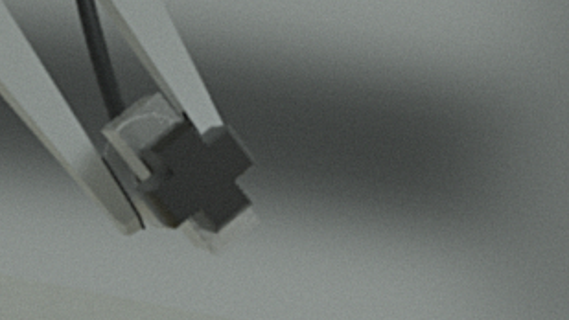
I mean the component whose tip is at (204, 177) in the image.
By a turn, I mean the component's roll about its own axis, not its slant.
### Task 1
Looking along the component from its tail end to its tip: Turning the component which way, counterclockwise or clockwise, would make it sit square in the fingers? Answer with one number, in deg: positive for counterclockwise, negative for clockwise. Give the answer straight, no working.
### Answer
+8.9

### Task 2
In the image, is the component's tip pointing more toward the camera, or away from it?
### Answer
toward
